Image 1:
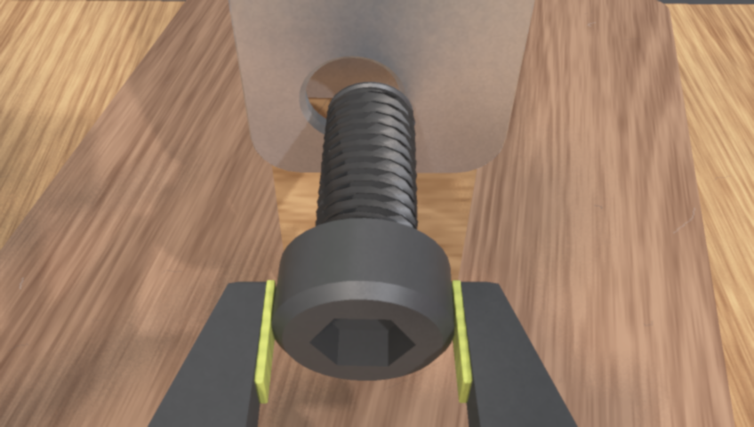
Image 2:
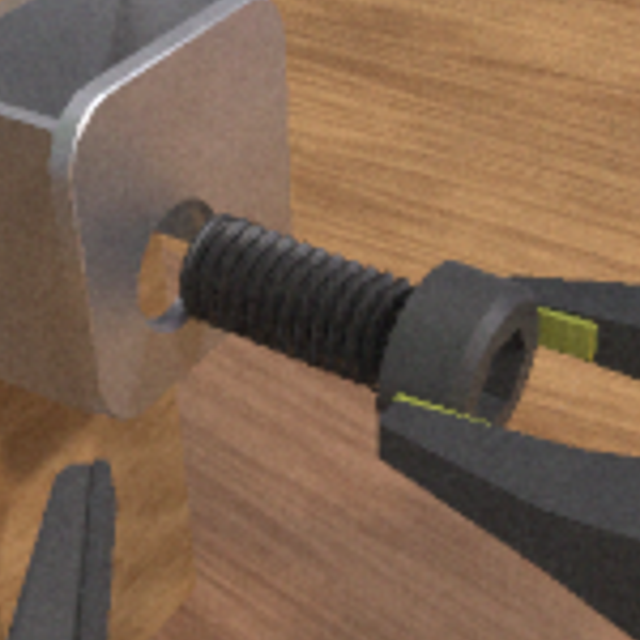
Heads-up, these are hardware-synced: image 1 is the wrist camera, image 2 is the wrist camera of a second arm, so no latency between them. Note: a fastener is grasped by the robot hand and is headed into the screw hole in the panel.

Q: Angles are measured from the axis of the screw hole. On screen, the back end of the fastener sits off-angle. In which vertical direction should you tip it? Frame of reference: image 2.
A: Up

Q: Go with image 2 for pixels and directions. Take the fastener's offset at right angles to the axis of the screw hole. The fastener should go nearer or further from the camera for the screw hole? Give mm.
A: Nearer, 3.7 mm.

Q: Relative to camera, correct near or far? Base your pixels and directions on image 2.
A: Near

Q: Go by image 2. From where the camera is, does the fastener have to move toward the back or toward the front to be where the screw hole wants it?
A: front

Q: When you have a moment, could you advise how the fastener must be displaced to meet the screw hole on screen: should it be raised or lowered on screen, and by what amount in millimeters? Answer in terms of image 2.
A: Lowered, 1.8 mm
